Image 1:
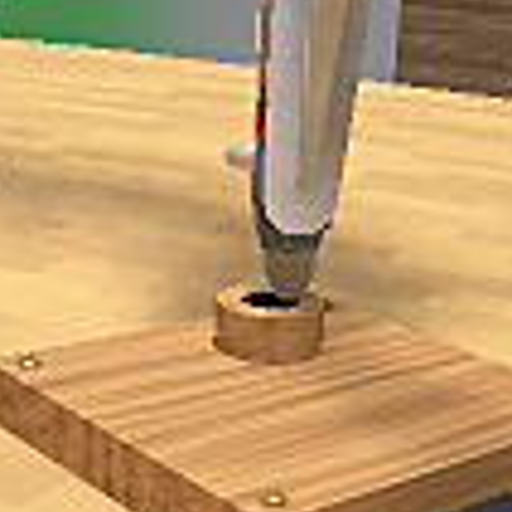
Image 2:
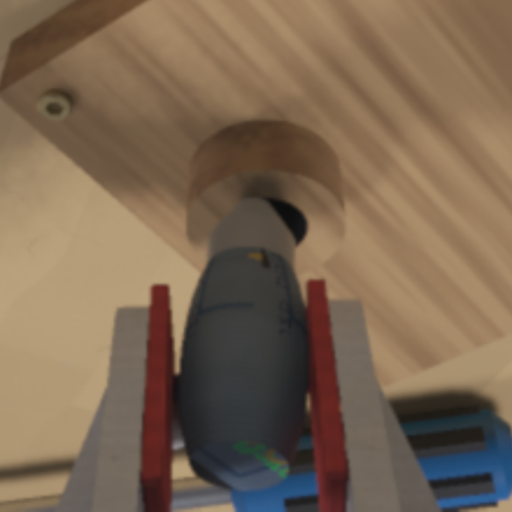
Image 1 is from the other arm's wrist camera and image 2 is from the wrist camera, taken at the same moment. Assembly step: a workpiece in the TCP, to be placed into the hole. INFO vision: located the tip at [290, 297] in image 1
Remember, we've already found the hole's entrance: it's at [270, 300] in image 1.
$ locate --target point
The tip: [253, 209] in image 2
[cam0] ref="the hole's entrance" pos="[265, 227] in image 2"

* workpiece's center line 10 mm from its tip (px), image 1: [290, 245]

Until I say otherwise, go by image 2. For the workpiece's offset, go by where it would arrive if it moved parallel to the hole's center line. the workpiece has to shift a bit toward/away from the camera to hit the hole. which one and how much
away, 3.8 mm

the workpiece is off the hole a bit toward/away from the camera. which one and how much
toward, 3.8 mm
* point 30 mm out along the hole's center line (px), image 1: [281, 143]
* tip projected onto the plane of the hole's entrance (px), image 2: [253, 207]

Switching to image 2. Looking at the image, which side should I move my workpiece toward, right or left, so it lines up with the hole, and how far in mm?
Right, 1.5 mm

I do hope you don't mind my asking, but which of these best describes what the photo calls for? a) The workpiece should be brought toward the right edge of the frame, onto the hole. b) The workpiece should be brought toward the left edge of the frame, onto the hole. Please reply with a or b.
a
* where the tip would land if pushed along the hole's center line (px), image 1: [290, 299]
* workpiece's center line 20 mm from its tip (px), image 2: [245, 352]
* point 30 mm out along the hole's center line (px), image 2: [271, 447]

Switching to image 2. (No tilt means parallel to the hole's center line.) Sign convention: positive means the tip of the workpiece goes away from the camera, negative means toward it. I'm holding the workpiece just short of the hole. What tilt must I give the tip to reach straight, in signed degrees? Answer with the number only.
4

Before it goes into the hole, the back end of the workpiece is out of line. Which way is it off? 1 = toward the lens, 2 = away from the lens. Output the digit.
2

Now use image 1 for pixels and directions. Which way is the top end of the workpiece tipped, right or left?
It's tipped left.

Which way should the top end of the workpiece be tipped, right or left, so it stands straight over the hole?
It should be tipped right.

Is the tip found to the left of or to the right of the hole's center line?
right

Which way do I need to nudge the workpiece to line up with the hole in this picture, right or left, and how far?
Left, 3.6 mm
